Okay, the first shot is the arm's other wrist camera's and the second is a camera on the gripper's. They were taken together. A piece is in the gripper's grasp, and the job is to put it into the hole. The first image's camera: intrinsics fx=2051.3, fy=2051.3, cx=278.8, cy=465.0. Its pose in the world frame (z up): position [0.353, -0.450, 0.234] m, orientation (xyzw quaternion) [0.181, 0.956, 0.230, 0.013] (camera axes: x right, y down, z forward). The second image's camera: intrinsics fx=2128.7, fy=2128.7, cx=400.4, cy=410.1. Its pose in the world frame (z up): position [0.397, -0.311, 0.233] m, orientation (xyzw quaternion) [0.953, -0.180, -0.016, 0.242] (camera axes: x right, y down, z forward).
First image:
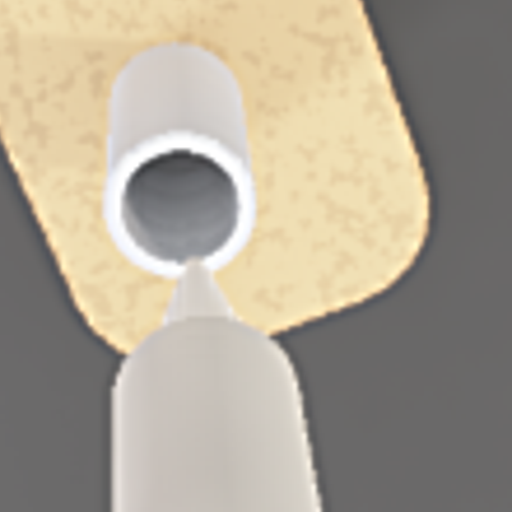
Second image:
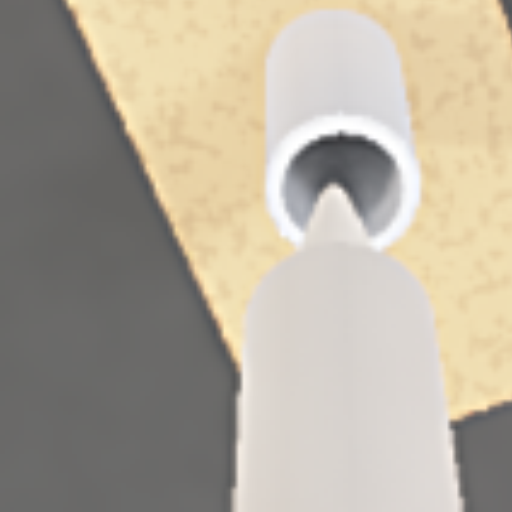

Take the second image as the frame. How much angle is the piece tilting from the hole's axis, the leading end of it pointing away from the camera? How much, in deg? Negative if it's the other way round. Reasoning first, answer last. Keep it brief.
Leading end at [333, 197]
50 mm back along its center line: [344, 452]
If it were straight, that would be at [352, 462]
The difference has a component of 10.5 px closer to the camera
At about 12.21 px/mm, that's 10.5 / 12.21 = 0.9 mm
Its rear end leans asin(0.9 / 50) = 1° that way, so its leading end points farther from the camera
=> 1
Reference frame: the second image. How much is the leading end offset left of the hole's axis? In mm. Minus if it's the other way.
0.9
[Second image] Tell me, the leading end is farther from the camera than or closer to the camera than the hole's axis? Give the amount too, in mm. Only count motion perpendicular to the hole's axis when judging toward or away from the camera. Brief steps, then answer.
The second image: leading end at [333, 197], hole at [342, 190]
The first image: leading end at [194, 268], hole at [180, 207]
Let g be the gap along the axis, d the offset away from the second image's camera, and s the offset to the right in the second image
s ≈ -0.9 mm
In the second image it looks 0.6 mm out along the axis: 0.37 g + 0.93 d + 0.01 s = 0.6
In the first image it looks 5.9 mm out along the axis: 0.33 g - 0.94 d + 0.04 s = 5.9
Solving: g = 9.3 mm, d = -3.0 mm
=> closer, 3.0 mm
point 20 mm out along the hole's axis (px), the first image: [184, 280]
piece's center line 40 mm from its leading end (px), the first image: [211, 458]
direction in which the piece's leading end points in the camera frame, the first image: [-0.07, -0.46, 0.89]
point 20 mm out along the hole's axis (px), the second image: [349, 274]
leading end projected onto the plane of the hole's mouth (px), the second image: [330, 161]
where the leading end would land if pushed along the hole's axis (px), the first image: [192, 235]
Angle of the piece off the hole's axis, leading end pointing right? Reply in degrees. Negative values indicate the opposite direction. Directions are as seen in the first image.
-1
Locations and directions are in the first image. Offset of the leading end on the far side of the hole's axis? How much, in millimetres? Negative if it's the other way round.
3.0
